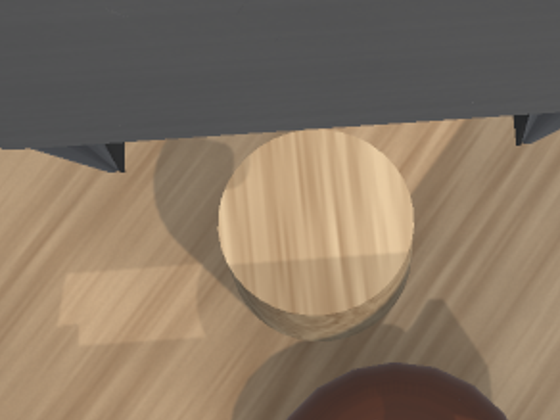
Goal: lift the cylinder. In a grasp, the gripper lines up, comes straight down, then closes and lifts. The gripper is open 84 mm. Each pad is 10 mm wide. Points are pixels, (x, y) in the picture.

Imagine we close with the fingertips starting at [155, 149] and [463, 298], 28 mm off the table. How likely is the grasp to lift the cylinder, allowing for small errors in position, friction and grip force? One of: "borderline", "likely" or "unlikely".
borderline
